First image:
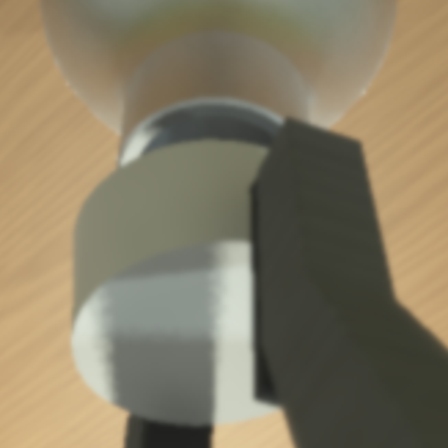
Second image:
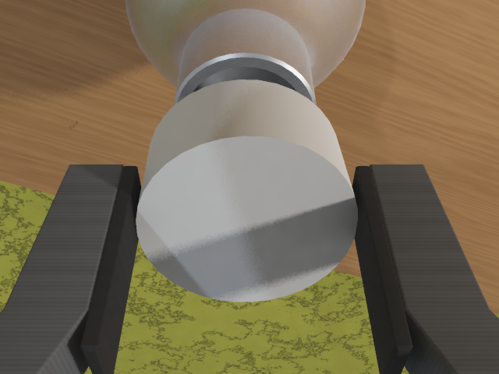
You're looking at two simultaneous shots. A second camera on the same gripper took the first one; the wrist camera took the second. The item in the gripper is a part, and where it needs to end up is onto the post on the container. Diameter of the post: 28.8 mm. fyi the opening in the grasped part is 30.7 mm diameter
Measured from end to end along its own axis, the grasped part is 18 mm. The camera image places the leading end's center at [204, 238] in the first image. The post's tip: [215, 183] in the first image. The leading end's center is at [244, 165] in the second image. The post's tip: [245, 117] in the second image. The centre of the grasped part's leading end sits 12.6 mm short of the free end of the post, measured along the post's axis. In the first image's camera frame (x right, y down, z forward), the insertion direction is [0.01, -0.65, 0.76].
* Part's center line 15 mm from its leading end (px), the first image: [214, 325]
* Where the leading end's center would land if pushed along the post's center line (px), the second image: [244, 123]
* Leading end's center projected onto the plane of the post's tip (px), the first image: [206, 179]

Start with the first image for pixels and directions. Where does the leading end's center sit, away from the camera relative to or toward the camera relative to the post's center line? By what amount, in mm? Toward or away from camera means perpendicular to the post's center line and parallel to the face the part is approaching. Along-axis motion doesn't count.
Toward, 0.6 mm

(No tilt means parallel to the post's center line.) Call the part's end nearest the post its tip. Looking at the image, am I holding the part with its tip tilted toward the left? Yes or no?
Yes

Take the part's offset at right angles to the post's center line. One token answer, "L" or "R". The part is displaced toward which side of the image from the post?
L

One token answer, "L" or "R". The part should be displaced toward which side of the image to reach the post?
R

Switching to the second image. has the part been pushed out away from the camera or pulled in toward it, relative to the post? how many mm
pushed out away from the camera, 1.4 mm

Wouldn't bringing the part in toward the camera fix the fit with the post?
Yes
